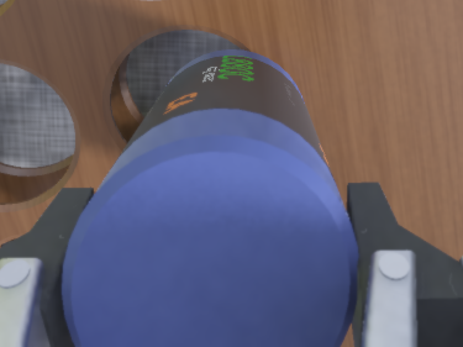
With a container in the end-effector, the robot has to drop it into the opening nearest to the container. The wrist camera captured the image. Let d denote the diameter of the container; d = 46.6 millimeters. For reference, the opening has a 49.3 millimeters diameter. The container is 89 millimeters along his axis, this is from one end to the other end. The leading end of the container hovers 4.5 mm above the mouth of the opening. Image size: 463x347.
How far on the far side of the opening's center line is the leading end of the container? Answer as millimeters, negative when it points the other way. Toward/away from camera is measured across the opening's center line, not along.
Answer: 1.0
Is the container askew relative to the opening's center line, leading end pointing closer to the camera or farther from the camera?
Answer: farther
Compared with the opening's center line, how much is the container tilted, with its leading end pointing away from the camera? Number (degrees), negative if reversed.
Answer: 12
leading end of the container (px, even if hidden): x=231, y=123
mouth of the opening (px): x=188, y=105
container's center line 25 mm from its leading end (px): x=228, y=149
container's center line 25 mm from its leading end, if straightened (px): x=225, y=167
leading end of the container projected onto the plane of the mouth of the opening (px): x=232, y=116
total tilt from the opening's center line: 12°
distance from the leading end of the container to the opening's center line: 14.3 mm
